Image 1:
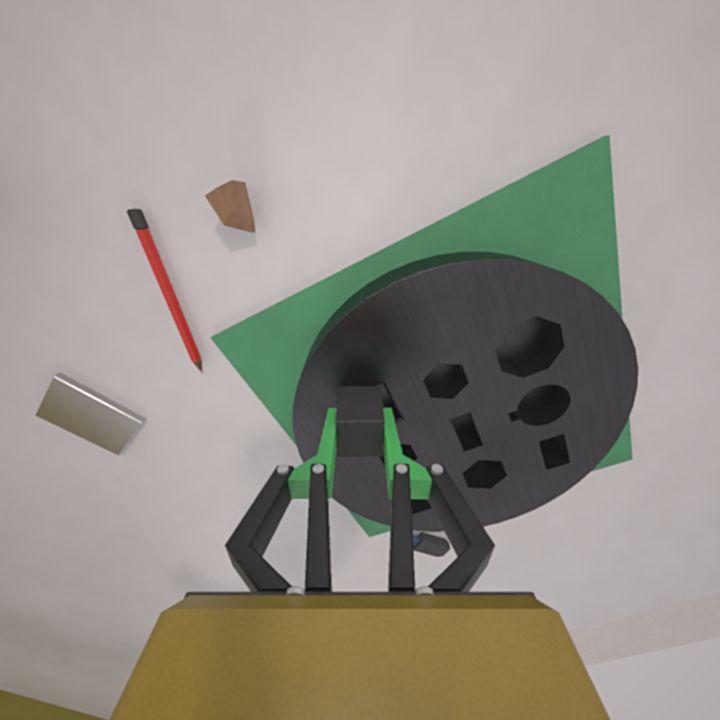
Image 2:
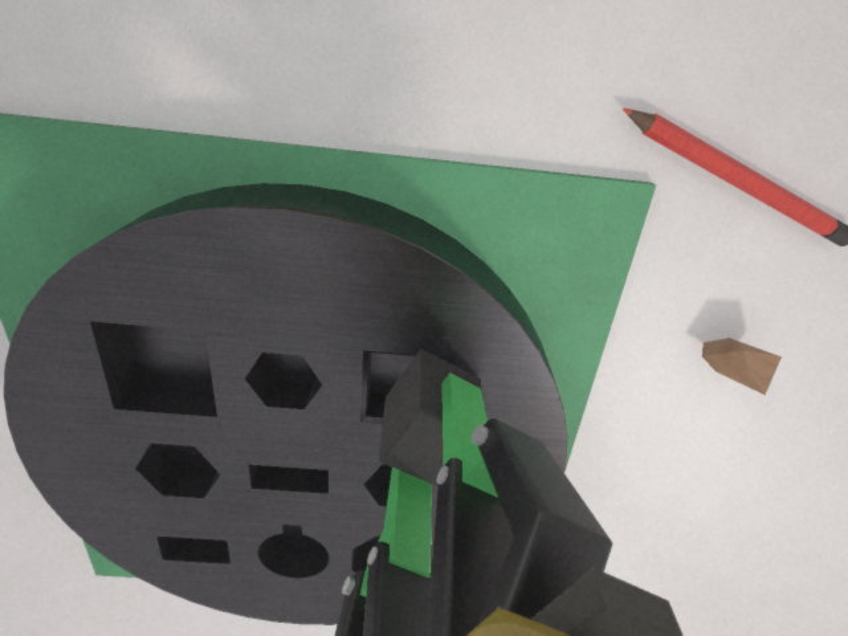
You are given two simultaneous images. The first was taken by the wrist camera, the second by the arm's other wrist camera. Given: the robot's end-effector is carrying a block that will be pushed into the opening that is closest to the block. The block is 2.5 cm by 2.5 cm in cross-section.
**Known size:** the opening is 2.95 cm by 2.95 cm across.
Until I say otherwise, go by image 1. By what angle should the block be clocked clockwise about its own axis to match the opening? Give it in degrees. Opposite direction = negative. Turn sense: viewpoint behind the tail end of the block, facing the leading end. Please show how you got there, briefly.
Across its leading end, its midline runs from (340, 403) to (378, 402)
Matched to the opening, that would run from (342, 409) to (376, 395)
So it's rolled about 26° clockwise
Answer: -26
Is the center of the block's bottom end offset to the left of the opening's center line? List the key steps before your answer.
Leading end at (359, 402), opening at (370, 411)
Gap along the axis ≈ 0.4 mm
Pushed straight in, it lands at (359, 402)
Its miss has a component of 11.2 px to the left
Scale that way ≈ 1.59 px/mm
Offset = 11.2 / 1.59 = 7.0 mm
Answer: Yes
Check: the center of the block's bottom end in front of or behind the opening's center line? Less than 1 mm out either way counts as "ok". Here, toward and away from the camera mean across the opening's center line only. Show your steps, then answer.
Image 1: leading end at (359, 402), opening at (370, 411)
Image 2: leading end at (432, 386), opening at (406, 391)
Let g be the gap along the axis, d the offset away from image 1's camera, and s the offset to the right in image 1
s ≈ -7.0 mm
In image 1 it looks -5.4 mm out along the axis: 0.62 g + 0.79 d + 0.02 s = -5.4
In image 2 it looks -2.5 mm out along the axis: 0.61 g - 0.33 d + 0.72 s = -2.5
Solving: g = 0.4 mm, d = -7.0 mm
Answer: In front
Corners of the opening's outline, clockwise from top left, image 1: (339, 402), (382, 384), (401, 419), (360, 434)
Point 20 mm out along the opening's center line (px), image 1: (372, 432)
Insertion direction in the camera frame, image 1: [-0.01, -0.47, 0.88]
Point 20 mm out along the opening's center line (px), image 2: (403, 428)
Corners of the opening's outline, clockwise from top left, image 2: (367, 354), (451, 361), (442, 425), (365, 419)
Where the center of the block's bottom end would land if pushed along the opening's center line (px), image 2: (432, 385)
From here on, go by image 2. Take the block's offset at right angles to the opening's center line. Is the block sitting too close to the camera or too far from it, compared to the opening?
Too close
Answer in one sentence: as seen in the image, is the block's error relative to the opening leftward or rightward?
Its error is rightward.
